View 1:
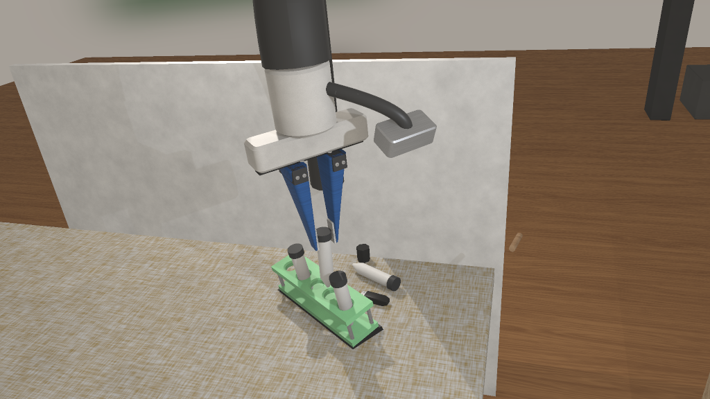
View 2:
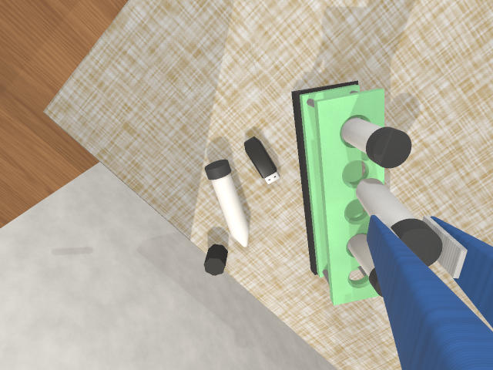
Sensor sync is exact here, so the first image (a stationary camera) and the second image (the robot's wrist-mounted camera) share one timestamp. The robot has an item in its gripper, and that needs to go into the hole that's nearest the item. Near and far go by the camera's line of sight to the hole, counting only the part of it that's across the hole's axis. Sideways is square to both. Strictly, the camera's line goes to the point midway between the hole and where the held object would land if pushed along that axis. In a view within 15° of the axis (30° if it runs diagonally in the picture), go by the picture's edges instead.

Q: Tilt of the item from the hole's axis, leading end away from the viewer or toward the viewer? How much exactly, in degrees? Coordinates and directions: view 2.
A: 8 degrees away
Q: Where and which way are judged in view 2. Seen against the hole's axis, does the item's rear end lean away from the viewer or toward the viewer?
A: toward
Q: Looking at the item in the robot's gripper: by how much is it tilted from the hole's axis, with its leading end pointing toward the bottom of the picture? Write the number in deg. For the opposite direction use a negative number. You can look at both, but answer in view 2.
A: -5
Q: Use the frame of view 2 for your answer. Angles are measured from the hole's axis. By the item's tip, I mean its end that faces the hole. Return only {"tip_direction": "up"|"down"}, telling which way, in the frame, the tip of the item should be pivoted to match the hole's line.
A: {"tip_direction": "down"}
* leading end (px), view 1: x=328, y=286
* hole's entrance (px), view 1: x=330, y=293
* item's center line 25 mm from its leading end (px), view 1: x=326, y=270
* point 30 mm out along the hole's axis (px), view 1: x=325, y=276
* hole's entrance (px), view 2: x=357, y=173
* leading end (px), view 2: x=363, y=182
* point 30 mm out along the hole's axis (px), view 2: x=378, y=189
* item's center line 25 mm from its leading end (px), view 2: x=374, y=196
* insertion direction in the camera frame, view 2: [-0.10, -0.36, 0.93]
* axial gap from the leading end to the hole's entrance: 10 mm
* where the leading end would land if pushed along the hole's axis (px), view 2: x=356, y=177
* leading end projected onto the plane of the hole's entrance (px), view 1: x=329, y=292
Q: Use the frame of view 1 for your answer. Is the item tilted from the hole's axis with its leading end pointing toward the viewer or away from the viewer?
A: toward
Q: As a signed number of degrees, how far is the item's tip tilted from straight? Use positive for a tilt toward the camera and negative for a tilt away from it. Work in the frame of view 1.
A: +3°
